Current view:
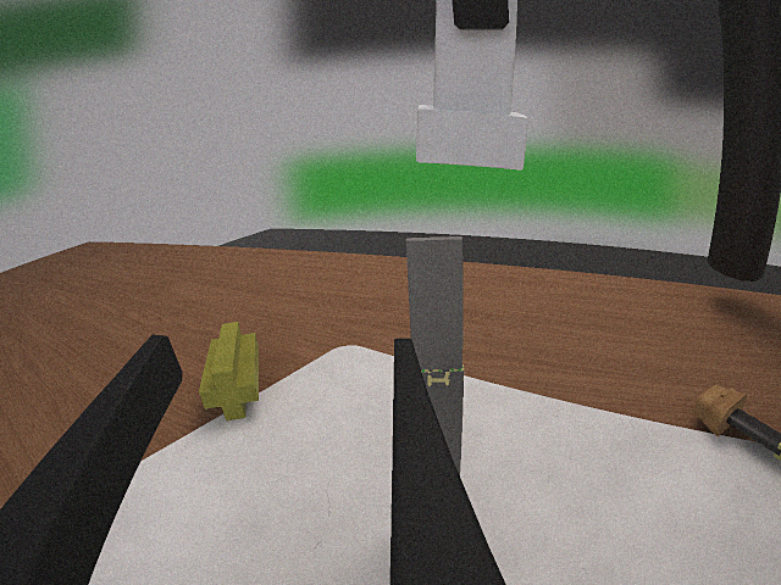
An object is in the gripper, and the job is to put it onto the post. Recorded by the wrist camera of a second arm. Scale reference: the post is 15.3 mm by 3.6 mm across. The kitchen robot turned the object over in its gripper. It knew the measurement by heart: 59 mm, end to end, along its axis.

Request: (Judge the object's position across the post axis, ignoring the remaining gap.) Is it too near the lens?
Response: Yes
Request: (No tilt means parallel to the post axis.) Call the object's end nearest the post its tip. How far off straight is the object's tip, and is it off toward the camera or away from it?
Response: 10°, away from the camera
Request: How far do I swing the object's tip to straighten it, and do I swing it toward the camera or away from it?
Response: 10°, toward the camera
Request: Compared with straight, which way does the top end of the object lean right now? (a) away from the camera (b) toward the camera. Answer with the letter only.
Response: b
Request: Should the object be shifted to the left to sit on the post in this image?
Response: Yes
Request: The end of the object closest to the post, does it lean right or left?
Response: It leans left.
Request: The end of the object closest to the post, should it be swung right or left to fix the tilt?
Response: It should be swung right.
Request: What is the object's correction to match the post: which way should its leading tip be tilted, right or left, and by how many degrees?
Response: Right, 6 degrees
